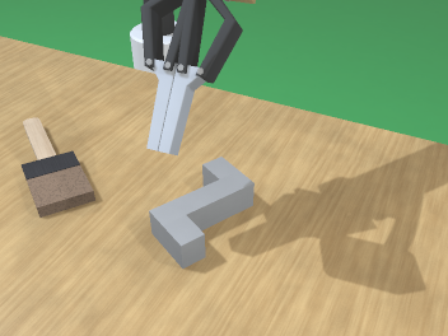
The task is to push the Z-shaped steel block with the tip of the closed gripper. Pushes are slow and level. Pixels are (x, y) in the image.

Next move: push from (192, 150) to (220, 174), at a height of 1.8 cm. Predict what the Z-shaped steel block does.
It slides, and turns clockwise by about 15° (seen from above).
